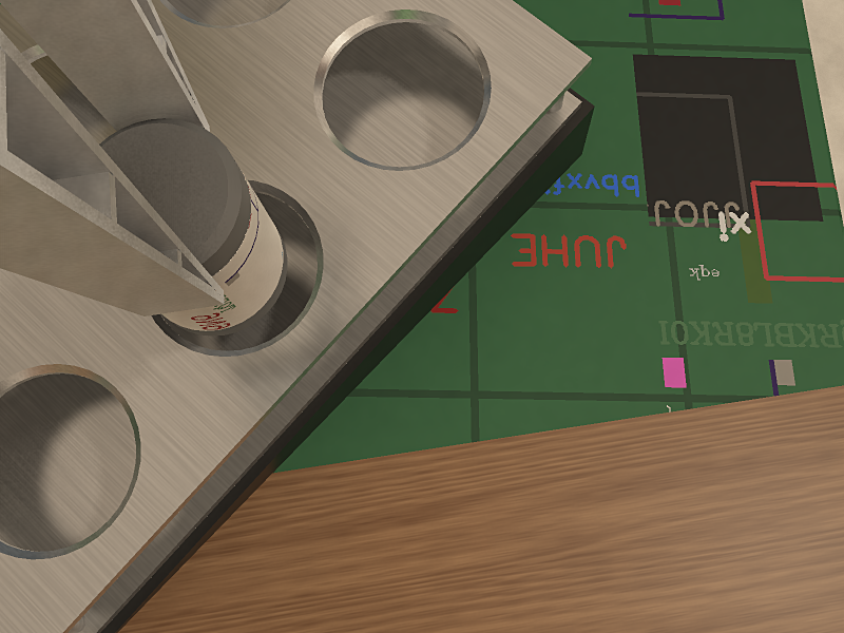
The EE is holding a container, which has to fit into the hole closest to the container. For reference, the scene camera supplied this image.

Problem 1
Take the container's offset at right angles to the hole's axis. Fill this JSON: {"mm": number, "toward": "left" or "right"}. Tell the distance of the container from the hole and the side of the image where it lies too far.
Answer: {"mm": 2.5, "toward": "left"}

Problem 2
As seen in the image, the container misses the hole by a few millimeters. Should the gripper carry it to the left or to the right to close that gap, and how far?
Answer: To the right, 2.5 mm

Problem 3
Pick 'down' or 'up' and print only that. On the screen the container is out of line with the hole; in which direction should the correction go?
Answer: up

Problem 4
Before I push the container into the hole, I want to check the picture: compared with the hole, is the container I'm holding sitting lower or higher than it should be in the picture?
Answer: lower
